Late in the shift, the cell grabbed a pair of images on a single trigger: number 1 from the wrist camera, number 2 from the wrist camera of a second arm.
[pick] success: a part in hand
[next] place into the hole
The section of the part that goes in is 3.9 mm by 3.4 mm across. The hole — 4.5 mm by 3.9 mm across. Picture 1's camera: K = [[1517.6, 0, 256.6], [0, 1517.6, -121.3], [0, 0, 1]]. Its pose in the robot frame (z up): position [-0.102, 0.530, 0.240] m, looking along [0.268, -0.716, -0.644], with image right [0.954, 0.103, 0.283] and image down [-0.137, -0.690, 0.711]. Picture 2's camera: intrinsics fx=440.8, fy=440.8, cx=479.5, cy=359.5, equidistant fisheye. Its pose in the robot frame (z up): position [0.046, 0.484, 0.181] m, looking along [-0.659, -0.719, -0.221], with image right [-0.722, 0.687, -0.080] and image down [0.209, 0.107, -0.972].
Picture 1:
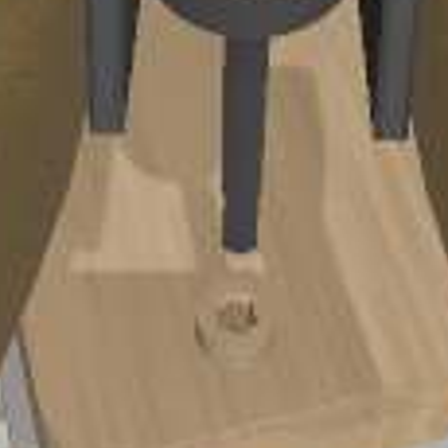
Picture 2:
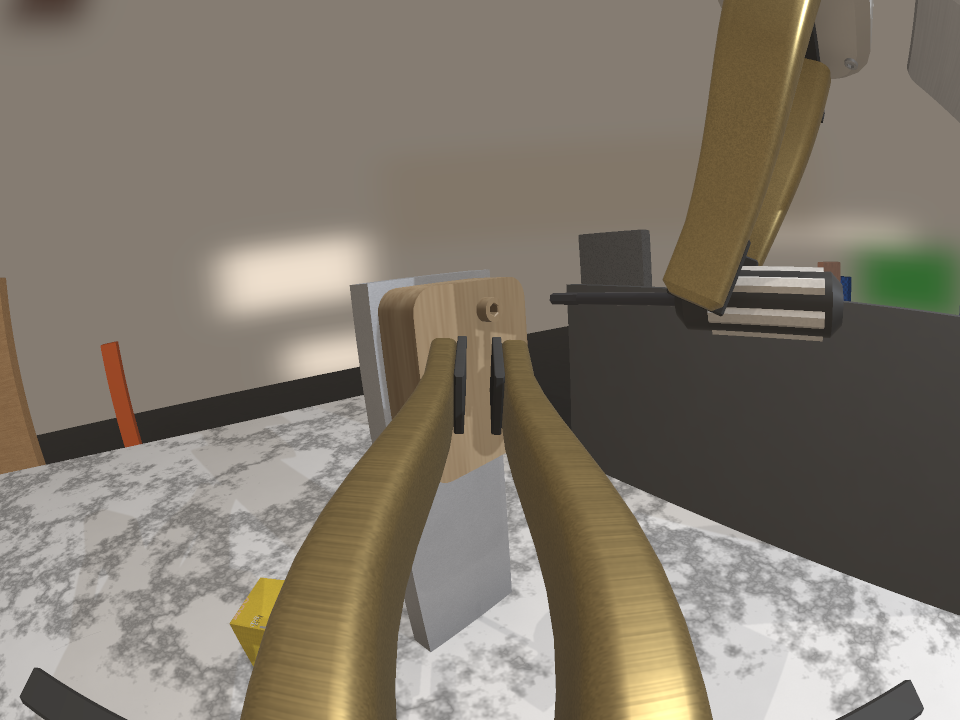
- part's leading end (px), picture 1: (239, 239)
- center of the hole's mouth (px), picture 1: (236, 313)
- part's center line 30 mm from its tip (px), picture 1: (245, 67)
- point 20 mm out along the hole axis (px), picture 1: (247, 221)
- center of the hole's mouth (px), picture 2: (494, 309)
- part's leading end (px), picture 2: (552, 298)
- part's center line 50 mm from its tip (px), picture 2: (704, 300)
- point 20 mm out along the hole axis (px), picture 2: (539, 311)
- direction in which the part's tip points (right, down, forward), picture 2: [-0.74, -0.07, 0.66]
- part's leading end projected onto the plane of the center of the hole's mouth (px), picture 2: (497, 298)
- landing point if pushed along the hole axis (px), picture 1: (227, 349)

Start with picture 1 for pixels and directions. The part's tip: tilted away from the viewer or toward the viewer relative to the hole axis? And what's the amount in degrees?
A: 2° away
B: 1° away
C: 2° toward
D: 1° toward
A

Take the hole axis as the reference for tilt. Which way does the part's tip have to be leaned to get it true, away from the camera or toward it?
Toward

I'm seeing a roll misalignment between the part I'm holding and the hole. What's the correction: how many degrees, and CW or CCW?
15° CCW

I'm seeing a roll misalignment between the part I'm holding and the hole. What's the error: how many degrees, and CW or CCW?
15° CW

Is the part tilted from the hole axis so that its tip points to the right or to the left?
right

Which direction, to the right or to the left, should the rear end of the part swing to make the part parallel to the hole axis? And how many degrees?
right, 2°

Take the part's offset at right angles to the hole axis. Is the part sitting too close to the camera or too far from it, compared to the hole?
Too close
